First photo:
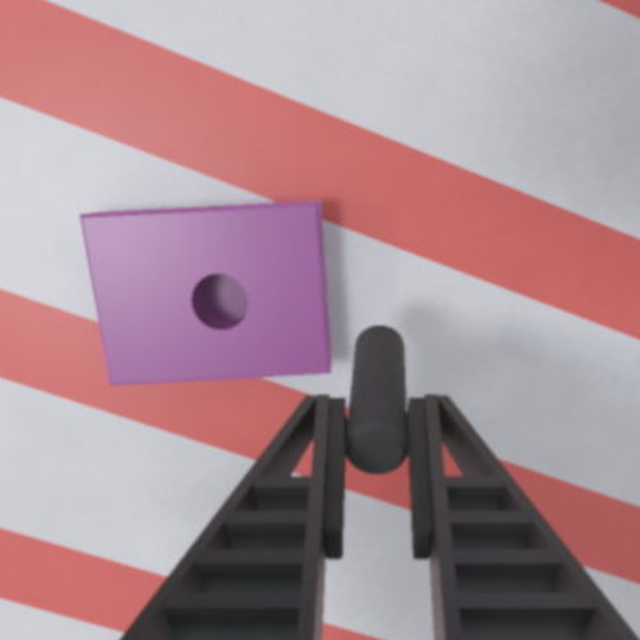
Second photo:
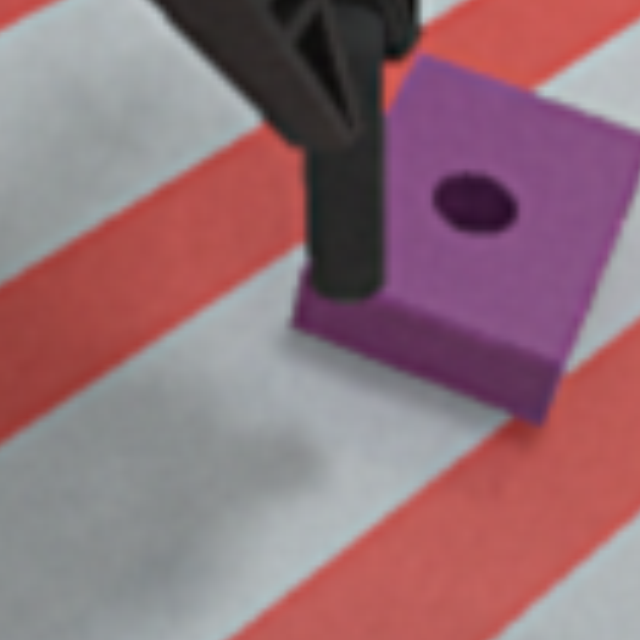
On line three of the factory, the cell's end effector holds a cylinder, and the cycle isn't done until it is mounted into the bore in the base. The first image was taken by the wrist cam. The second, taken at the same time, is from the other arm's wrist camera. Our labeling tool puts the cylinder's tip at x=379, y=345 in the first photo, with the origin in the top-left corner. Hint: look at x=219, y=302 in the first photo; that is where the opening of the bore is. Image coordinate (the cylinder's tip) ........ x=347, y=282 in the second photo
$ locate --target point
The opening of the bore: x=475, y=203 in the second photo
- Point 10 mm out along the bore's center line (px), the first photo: x=208, y=312
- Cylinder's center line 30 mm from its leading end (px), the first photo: x=376, y=451
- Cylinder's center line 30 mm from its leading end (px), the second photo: x=339, y=23
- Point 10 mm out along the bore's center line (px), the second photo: x=493, y=137
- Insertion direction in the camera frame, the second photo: [-0.09, 0.72, 0.69]
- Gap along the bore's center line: 9 mm
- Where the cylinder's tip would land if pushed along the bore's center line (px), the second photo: x=333, y=344
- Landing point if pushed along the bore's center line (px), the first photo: x=377, y=333

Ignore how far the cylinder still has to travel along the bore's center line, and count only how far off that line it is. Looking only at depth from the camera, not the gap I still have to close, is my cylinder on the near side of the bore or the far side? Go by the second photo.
It's on the near side.

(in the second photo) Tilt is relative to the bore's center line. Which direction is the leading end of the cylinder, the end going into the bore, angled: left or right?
right

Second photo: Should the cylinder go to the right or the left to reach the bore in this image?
The right

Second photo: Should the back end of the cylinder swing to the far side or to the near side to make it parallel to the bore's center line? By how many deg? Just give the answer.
Near side, 6°

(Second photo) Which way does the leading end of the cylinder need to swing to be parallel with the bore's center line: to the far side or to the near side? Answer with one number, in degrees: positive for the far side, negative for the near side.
6

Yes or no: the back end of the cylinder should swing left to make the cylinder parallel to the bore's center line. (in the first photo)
No

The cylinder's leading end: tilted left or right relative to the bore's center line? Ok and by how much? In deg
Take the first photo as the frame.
Right, 3°
